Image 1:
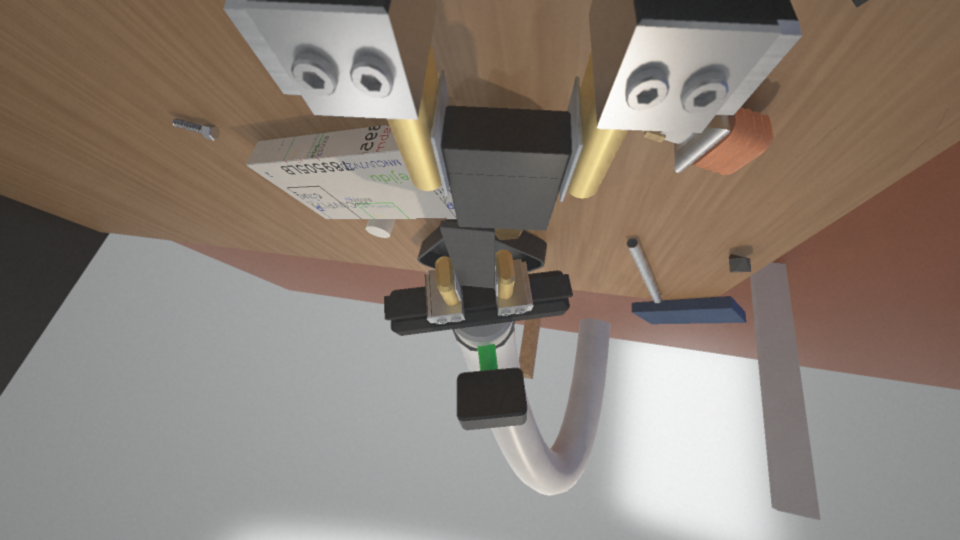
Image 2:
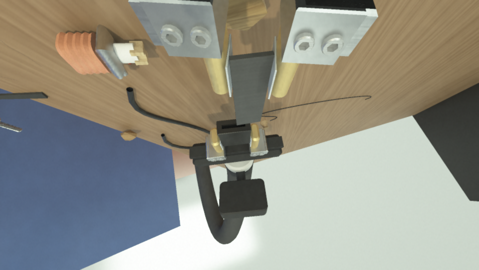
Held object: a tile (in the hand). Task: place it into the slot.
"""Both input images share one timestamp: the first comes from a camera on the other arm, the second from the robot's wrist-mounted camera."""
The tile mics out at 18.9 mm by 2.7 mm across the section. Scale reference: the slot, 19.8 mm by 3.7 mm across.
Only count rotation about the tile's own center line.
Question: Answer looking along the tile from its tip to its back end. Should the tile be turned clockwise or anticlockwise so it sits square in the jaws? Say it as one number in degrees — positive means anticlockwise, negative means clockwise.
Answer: 13

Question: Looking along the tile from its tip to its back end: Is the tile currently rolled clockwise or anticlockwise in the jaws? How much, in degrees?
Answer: Clockwise, 13°

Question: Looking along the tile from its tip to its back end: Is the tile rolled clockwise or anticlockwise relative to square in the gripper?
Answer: Clockwise
